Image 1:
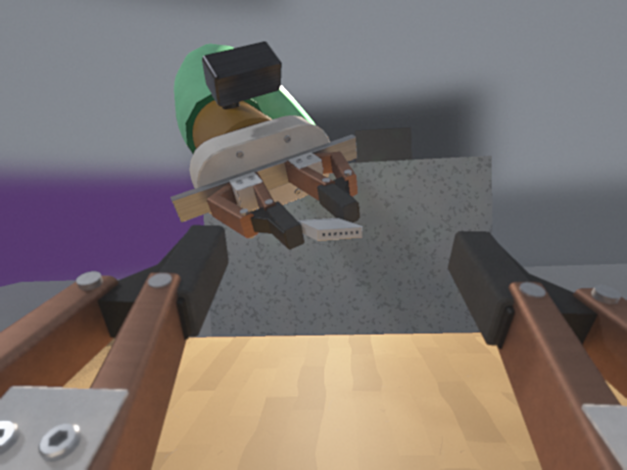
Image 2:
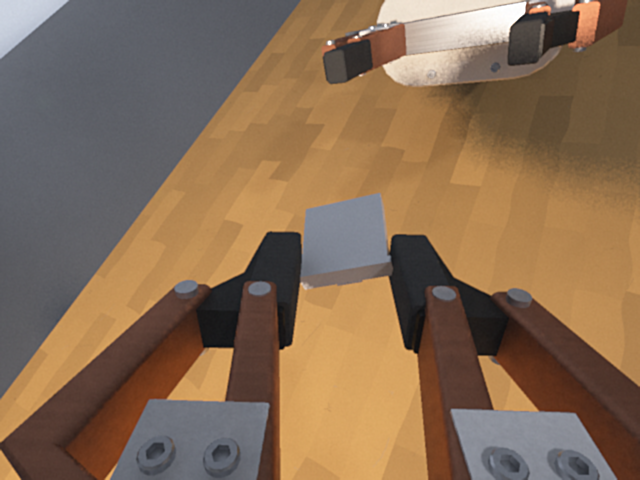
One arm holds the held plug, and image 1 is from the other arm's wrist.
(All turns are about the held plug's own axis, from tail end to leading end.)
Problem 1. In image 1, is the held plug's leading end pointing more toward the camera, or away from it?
Toward
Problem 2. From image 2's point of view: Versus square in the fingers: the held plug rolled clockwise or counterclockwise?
Counterclockwise
